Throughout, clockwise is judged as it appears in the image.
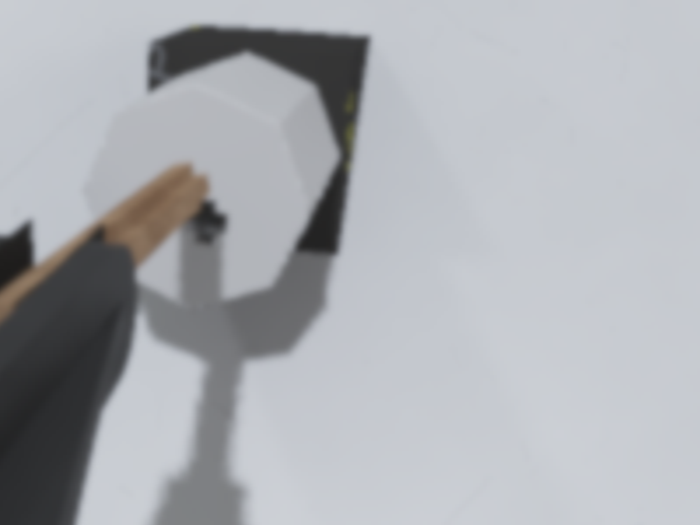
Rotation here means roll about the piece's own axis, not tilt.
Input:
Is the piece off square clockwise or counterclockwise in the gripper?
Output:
counterclockwise
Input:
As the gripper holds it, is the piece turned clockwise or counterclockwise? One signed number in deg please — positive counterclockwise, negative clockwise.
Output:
+12
